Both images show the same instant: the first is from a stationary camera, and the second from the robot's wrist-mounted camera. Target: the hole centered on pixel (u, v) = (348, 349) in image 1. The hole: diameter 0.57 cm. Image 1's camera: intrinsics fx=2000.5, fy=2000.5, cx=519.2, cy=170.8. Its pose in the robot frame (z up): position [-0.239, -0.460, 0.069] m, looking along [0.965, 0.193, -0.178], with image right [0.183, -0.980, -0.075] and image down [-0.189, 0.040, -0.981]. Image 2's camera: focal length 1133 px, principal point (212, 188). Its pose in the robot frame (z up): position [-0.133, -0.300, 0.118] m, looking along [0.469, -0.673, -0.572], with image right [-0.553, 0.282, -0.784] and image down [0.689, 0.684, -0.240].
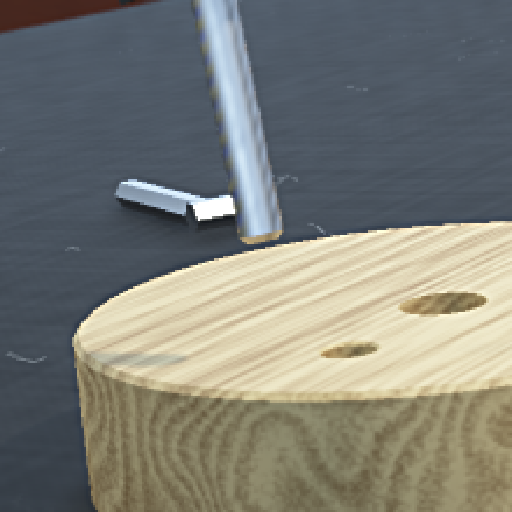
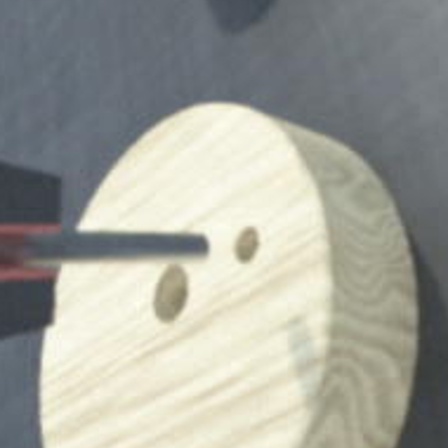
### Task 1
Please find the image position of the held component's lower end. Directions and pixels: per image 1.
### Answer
(263, 241)

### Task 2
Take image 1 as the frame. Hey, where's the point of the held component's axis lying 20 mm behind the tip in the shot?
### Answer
(222, 41)

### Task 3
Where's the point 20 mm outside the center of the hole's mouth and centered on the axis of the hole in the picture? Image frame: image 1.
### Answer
(330, 152)

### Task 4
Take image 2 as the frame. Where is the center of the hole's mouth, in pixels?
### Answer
(245, 244)

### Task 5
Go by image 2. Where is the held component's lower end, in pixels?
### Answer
(204, 248)

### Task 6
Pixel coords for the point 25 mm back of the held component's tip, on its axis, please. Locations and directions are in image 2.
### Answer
(38, 247)

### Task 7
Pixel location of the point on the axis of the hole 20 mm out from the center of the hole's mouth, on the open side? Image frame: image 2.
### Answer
(132, 213)

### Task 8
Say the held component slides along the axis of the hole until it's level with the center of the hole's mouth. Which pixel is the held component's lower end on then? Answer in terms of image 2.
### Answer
(271, 266)

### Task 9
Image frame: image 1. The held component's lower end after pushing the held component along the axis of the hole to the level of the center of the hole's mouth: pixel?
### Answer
(274, 359)

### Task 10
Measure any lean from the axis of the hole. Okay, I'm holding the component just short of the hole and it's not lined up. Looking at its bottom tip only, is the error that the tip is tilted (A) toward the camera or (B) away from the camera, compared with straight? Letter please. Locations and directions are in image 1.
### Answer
A

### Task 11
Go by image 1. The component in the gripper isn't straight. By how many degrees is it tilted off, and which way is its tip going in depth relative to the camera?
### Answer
10°, tip toward the camera

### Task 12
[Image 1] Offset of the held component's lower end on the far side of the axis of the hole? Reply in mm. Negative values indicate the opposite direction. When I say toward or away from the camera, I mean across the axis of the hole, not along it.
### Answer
-0.6

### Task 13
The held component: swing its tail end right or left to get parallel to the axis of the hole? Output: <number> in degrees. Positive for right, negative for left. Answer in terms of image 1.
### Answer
6

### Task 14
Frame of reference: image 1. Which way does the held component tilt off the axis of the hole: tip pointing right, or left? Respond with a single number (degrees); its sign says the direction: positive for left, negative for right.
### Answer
-6

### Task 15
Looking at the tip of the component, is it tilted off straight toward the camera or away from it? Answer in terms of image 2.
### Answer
Away
